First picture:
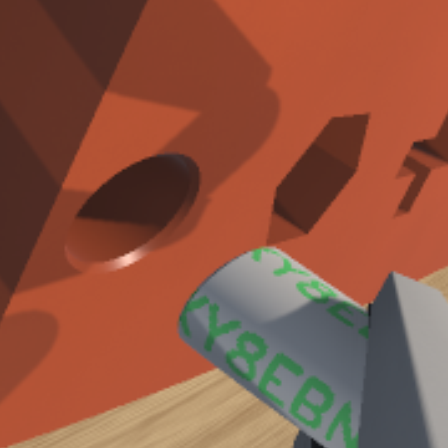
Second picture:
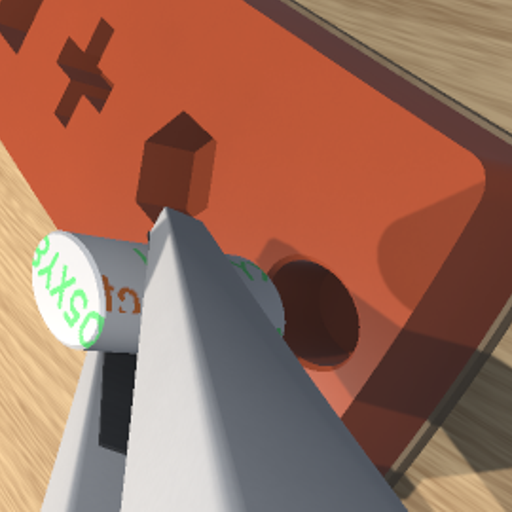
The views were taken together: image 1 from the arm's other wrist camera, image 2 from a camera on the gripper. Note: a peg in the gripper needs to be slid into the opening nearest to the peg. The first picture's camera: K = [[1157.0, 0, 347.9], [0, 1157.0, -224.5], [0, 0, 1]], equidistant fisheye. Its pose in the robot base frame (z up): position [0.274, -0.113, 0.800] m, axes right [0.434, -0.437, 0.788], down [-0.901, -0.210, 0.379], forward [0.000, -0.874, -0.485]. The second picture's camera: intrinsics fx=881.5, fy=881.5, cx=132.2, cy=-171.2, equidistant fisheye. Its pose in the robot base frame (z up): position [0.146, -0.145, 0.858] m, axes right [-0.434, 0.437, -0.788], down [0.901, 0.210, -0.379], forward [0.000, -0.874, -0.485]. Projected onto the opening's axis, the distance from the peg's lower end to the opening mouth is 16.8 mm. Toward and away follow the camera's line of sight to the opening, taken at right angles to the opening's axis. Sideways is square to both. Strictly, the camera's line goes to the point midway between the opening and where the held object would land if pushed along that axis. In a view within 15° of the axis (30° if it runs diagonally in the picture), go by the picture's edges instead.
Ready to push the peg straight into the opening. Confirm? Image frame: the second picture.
Yes. It's lined up and straight, so push it straight in.
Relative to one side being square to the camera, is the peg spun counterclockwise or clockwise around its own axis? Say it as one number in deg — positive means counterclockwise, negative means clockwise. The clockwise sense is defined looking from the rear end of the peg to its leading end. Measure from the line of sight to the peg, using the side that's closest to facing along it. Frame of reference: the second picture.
-35
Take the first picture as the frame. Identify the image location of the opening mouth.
(136, 214)
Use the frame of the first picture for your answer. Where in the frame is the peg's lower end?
(230, 293)
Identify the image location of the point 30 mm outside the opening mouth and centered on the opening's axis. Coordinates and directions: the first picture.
(315, 347)
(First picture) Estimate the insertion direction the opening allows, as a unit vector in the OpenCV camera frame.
[-0.79, -0.38, 0.49]
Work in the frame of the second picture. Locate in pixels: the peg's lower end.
(245, 304)
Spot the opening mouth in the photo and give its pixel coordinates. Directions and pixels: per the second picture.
(308, 312)
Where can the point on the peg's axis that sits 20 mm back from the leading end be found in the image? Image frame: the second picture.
(153, 297)
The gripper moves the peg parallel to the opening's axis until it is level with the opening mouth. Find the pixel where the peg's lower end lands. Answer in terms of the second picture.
(310, 307)
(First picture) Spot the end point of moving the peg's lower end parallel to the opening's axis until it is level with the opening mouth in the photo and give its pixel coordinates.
(134, 219)
